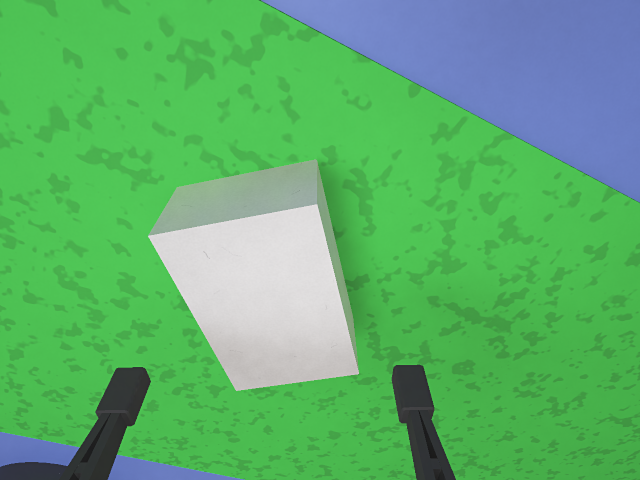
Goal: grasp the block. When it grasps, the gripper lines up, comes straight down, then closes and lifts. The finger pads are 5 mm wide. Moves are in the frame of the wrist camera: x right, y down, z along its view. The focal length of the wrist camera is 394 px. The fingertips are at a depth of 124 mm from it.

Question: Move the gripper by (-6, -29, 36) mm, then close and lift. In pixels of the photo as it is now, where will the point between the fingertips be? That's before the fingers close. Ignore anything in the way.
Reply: (266, 270)

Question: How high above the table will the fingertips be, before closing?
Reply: 5 mm

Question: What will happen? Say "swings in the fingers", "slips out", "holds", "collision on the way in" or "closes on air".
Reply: holds
